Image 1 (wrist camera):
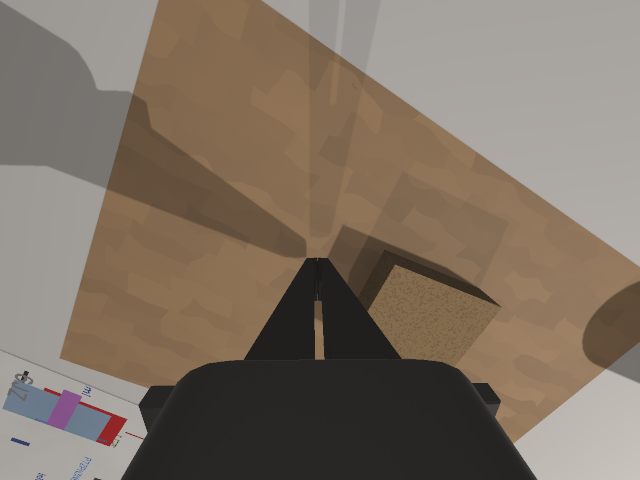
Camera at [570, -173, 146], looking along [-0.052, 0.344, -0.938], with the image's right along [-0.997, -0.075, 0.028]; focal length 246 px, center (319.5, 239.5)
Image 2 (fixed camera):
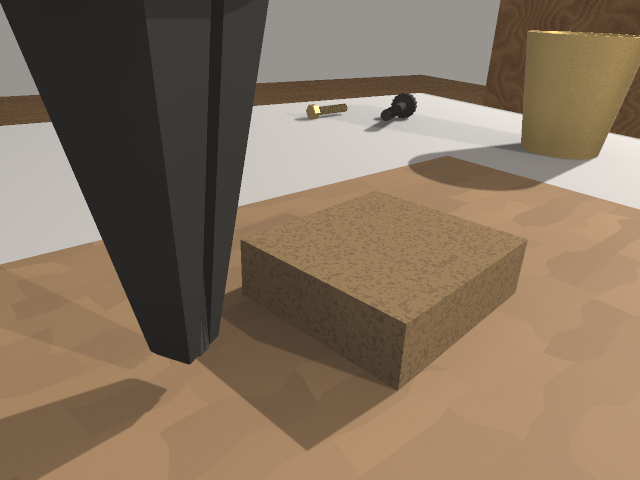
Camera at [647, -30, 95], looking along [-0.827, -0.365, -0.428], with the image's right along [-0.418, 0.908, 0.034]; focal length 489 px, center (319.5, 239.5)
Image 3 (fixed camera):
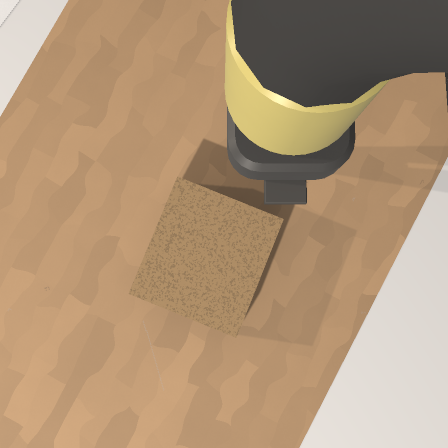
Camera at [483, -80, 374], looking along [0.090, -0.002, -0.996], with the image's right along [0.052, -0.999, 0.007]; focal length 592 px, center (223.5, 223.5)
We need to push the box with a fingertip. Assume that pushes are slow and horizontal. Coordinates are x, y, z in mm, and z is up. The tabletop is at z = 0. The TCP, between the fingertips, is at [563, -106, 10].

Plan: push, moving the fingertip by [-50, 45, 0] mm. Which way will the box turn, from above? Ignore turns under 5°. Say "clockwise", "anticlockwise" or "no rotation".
anticlockwise

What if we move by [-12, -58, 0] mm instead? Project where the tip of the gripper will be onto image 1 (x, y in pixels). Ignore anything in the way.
[346, 171]

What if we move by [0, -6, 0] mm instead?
[318, 257]

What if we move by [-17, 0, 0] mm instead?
[344, 268]

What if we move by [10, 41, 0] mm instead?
[297, 320]

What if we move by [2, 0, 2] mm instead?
[313, 267]
